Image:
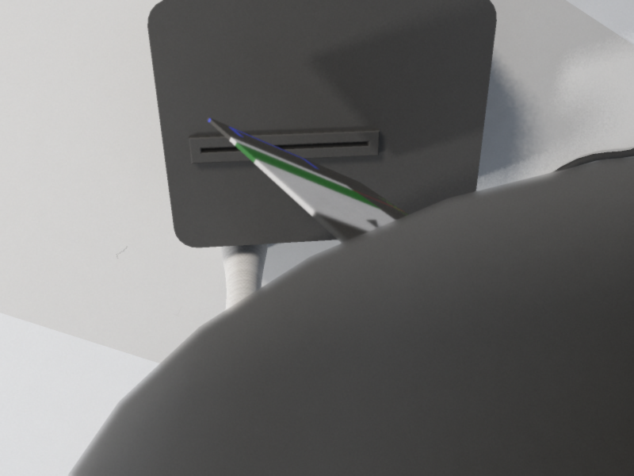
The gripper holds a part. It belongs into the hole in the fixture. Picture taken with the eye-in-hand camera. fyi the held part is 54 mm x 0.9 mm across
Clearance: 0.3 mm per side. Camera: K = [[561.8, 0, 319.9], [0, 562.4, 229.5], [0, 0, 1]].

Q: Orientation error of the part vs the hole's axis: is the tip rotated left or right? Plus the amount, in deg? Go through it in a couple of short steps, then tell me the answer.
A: Tip at (289, 153)
50 mm back along its center line: (371, 213)
If it were straight, that would be at (305, 223)
The difference has a component of 67.0 px right
At about 4.53 px/mm, that's 67.0 / 4.53 = 14.8 mm
Its back end leans asin(14.8 / 50) = 17° that way, so its tip points left
So: left, 17°
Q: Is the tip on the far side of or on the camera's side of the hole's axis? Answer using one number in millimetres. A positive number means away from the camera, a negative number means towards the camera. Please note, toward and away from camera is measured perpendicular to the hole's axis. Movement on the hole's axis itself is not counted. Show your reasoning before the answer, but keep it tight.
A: Tip at (289, 153), hole at (286, 147)
Gap along the axis ≈ 16.1 mm
Pushed straight in, it lands at (286, 138)
Its miss has a component of 8.6 px towards the camera
Scale that way ≈ 3.0 px/mm
Offset = 8.6 / 3.0 = 2.9 mm
So: -2.9
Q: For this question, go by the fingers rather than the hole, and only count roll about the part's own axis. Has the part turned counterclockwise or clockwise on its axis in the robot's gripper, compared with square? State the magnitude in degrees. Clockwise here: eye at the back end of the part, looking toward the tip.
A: clockwise, 29°
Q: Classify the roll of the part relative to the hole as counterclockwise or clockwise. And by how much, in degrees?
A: clockwise, 29°
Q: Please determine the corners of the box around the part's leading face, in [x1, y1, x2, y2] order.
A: [211, 118, 356, 183]
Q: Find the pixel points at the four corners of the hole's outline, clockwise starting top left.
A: (203, 148), (366, 141), (366, 146), (204, 152)
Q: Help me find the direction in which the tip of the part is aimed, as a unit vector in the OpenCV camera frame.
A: [-0.41, -0.38, 0.83]
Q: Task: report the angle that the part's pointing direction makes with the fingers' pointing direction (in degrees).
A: 24°
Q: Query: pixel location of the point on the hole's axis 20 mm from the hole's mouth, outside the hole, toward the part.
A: (290, 167)
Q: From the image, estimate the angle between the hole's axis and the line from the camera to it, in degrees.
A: 17°
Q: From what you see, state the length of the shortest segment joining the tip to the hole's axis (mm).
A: 2.9 mm
